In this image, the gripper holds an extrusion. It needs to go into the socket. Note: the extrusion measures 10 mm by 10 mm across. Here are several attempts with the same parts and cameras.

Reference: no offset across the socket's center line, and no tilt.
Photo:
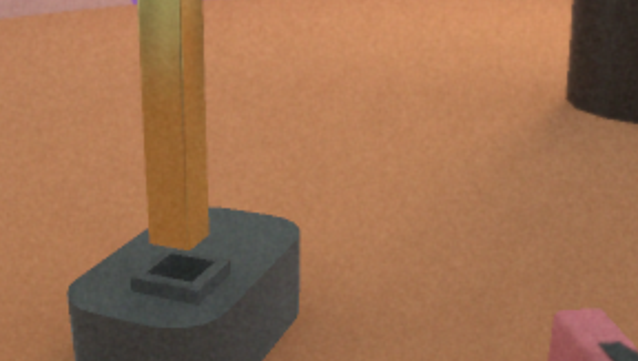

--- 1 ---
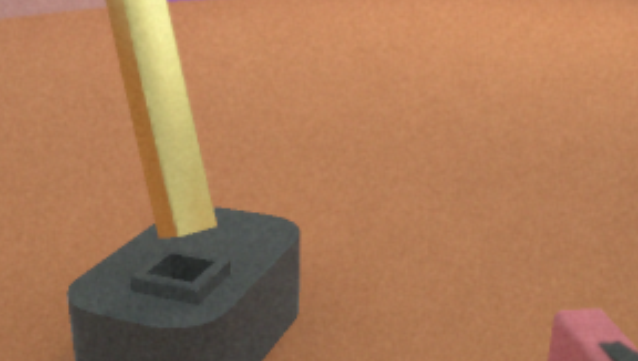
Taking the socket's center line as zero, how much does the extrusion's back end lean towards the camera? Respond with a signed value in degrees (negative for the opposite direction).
-18
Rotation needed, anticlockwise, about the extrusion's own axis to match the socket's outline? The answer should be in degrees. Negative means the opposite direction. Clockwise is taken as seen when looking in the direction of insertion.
32
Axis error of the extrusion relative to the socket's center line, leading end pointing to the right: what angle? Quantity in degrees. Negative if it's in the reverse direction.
11
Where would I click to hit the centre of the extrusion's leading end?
[187, 231]

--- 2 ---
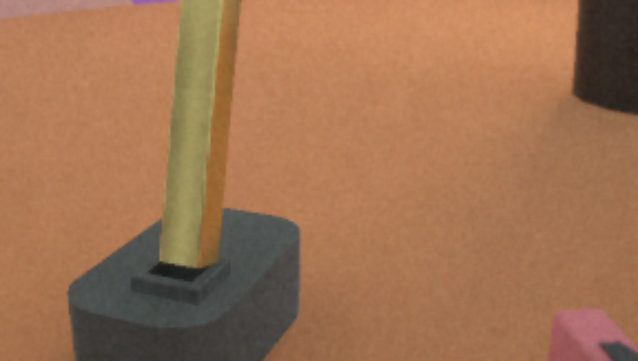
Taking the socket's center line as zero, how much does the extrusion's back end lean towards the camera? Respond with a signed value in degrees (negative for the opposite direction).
-13
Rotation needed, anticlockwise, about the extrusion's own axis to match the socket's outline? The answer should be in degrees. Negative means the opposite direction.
0
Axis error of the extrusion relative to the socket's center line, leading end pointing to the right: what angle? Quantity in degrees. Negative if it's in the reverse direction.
-7
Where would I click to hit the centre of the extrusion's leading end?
[188, 261]

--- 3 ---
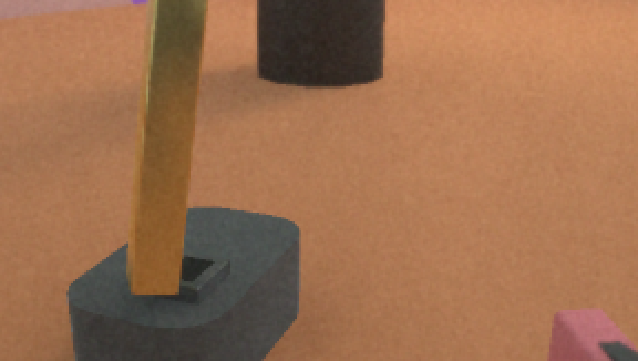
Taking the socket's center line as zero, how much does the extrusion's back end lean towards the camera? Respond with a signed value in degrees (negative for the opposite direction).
1
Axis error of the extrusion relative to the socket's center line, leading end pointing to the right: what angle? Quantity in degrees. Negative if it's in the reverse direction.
-7
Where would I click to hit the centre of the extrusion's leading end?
[152, 282]
